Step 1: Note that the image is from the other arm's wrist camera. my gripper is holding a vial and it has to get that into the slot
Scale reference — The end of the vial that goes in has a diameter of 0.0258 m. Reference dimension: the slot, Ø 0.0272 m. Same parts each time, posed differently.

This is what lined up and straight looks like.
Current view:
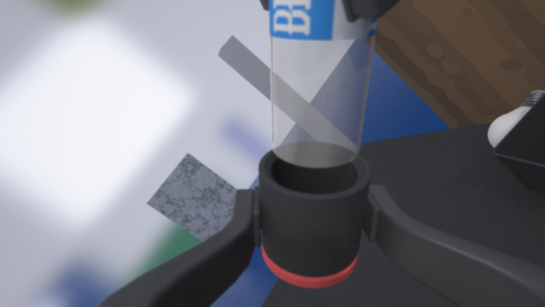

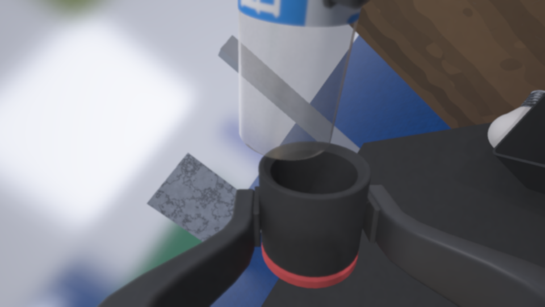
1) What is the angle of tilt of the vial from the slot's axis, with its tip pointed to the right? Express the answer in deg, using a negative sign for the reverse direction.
-5
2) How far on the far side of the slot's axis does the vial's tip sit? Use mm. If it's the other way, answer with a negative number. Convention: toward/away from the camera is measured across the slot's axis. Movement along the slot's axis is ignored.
-4
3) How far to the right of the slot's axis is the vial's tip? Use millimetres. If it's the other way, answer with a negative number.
-9
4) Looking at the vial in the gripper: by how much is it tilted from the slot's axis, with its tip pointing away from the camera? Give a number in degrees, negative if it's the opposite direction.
9
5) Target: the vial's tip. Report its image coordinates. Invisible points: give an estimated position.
[284, 134]
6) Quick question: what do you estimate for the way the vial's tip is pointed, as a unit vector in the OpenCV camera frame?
[-0.06, 0.79, 0.61]
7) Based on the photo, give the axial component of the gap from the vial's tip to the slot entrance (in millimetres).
12 mm
